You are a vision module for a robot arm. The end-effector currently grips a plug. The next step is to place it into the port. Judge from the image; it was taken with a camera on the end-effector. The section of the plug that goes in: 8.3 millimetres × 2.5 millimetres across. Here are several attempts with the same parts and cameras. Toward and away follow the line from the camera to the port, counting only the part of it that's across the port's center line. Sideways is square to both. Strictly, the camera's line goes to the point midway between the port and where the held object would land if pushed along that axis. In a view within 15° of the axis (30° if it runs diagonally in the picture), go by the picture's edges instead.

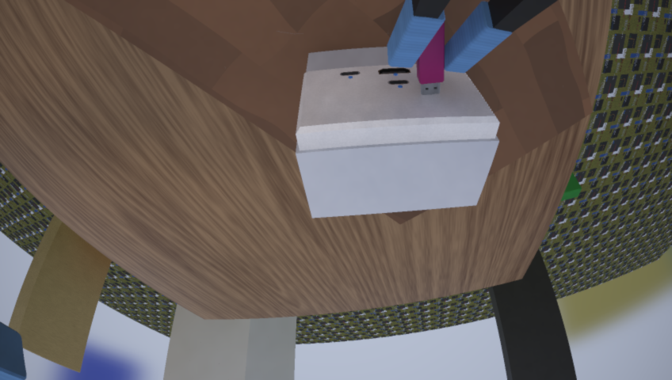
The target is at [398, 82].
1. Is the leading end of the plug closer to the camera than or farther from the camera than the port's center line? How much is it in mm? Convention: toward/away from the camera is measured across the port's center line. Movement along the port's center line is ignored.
8.2 mm closer
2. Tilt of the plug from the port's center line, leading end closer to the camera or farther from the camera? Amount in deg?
5° farther
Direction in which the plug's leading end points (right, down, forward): [0.21, 0.58, 0.79]

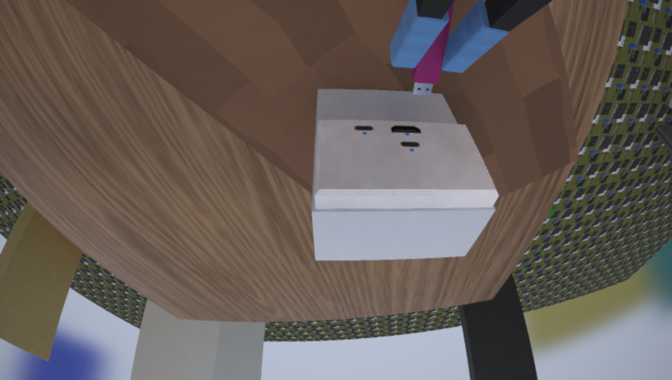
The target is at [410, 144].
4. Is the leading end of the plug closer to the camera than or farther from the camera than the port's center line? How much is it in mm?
0.0 mm
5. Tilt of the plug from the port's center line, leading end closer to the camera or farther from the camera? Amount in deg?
0°
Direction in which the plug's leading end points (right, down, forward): [-0.01, 0.65, 0.76]

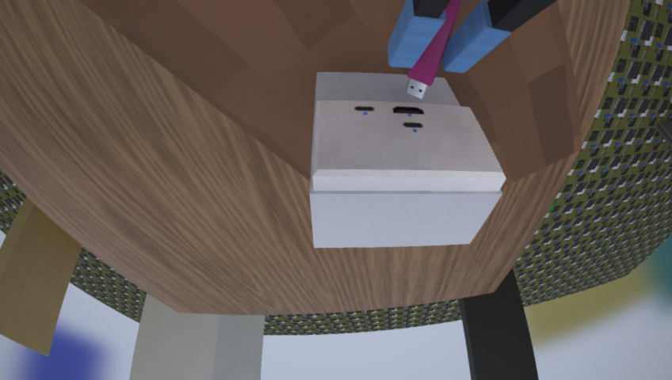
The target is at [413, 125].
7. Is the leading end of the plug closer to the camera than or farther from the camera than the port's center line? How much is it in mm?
4.2 mm closer
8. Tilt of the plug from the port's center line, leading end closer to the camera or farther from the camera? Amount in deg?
14° closer
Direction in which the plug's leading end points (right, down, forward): [-0.21, 0.75, 0.63]

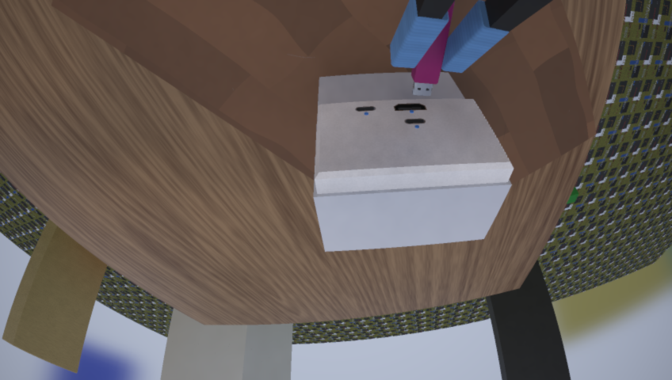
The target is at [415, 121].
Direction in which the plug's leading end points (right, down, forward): [-0.01, 0.65, 0.76]

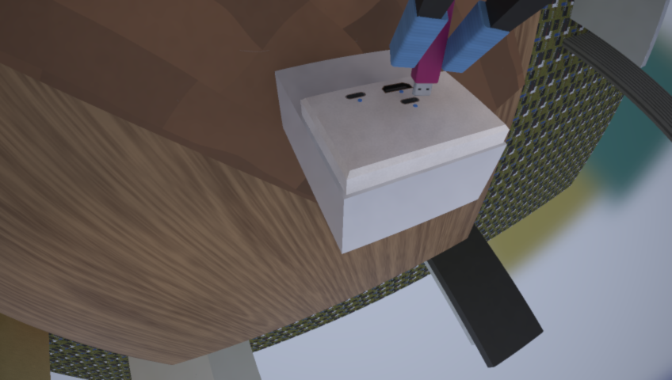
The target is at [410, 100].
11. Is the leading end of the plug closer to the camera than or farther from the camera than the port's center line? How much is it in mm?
4.3 mm closer
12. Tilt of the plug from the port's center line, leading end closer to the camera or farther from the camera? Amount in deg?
3° closer
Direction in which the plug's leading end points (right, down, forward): [-0.01, 0.65, 0.76]

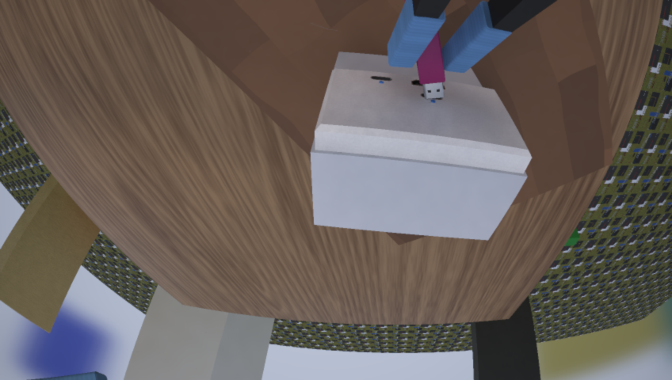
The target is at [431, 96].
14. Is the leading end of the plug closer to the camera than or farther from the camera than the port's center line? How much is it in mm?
3.0 mm closer
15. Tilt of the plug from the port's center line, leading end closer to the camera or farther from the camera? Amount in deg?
7° closer
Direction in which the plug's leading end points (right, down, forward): [0.25, 0.80, 0.54]
